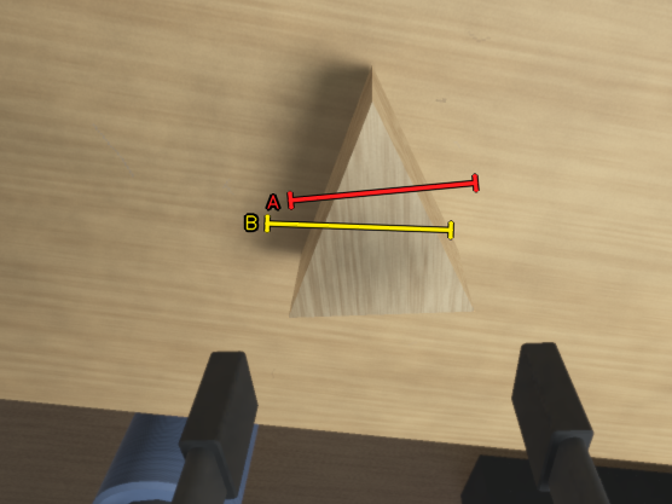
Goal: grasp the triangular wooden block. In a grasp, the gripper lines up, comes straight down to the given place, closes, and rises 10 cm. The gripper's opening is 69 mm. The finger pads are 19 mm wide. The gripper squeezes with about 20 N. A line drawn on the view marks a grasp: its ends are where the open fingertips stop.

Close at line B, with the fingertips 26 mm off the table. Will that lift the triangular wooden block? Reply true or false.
false
